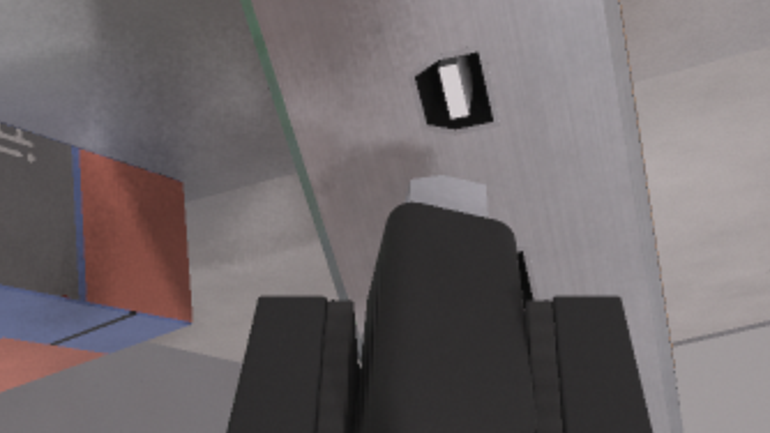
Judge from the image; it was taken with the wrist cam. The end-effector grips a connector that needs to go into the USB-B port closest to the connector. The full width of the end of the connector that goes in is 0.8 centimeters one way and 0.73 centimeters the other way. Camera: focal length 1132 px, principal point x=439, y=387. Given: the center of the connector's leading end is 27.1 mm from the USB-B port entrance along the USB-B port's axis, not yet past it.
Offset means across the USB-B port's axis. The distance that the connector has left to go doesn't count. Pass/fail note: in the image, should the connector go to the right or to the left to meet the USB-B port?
To the left
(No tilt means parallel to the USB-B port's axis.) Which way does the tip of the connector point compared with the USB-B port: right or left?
Left
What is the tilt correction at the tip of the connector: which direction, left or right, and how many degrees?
Right, 4°
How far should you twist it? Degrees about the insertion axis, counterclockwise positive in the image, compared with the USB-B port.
+28
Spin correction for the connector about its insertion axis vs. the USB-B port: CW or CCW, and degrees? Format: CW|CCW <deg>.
CCW 28
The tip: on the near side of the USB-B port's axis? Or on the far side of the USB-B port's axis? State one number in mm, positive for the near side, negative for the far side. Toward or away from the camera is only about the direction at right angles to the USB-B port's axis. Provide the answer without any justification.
-2.1
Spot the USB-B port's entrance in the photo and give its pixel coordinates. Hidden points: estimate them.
x=453, y=94
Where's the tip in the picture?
x=439, y=211
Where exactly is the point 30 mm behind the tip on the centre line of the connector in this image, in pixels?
x=439, y=386
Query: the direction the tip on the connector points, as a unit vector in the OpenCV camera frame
[0.00, -0.58, 0.81]
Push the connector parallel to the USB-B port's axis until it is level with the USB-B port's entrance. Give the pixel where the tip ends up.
x=456, y=111
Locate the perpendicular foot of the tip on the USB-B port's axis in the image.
x=436, y=191
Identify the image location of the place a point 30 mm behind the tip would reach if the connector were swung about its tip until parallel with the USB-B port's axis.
x=411, y=380
